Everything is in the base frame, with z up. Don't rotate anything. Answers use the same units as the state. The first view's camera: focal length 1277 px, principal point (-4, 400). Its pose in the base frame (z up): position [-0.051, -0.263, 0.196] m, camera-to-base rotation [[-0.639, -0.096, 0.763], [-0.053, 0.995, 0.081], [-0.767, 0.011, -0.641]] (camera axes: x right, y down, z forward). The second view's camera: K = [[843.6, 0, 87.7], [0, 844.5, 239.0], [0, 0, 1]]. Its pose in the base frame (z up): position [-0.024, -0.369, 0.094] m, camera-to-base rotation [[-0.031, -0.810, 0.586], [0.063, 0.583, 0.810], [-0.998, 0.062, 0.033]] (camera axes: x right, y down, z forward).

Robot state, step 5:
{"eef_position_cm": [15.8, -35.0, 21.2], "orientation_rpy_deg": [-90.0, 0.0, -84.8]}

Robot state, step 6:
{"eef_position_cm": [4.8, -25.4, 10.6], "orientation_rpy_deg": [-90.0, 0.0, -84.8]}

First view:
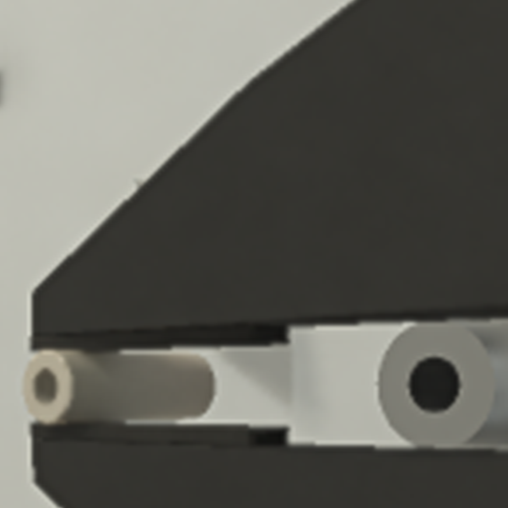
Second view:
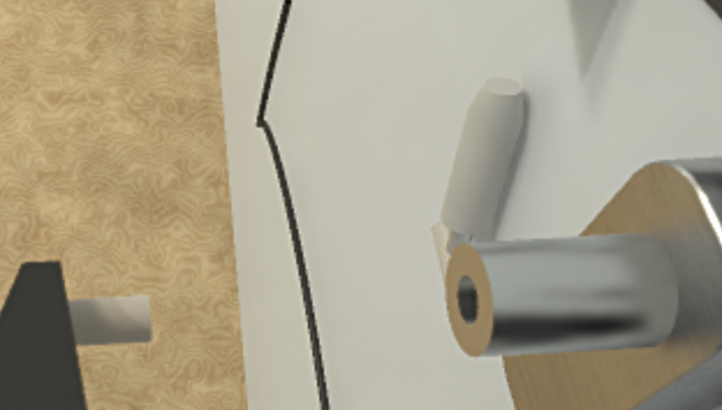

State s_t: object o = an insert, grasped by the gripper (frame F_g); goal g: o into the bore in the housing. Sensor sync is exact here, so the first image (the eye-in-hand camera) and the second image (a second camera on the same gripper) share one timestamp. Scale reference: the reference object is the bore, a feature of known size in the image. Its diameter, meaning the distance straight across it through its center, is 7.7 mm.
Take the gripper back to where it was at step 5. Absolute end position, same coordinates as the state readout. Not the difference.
[15.8, -35.0, 21.2]

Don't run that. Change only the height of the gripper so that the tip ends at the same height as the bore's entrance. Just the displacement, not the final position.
[0.0, 0.0, -4.9]
